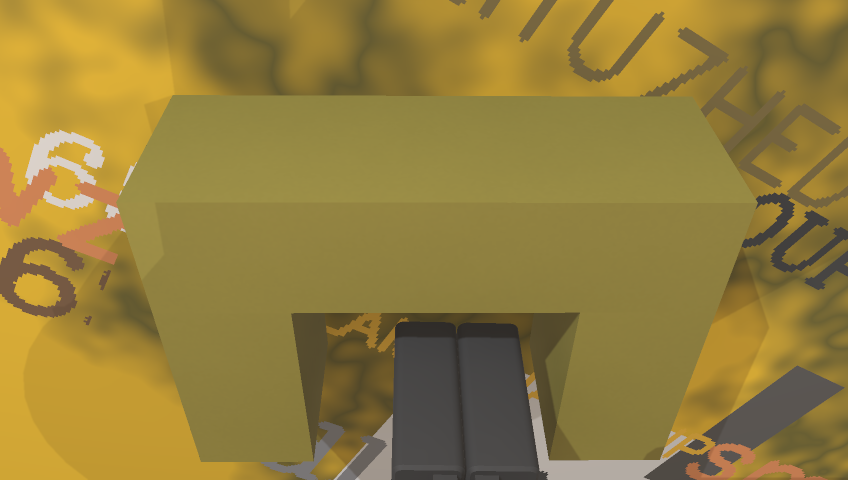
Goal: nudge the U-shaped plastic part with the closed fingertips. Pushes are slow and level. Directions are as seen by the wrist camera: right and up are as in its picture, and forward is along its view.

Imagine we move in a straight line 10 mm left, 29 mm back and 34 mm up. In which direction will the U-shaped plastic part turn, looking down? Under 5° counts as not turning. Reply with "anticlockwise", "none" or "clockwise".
none

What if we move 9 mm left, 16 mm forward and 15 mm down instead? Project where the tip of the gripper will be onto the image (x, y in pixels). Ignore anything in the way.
[404, 433]
